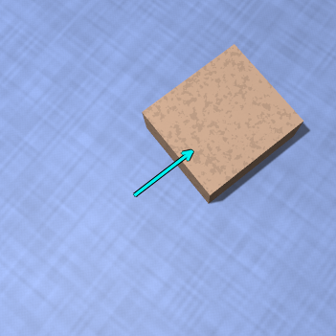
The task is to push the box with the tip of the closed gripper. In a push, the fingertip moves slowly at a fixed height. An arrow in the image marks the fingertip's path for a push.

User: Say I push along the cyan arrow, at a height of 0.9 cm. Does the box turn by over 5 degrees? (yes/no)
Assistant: no
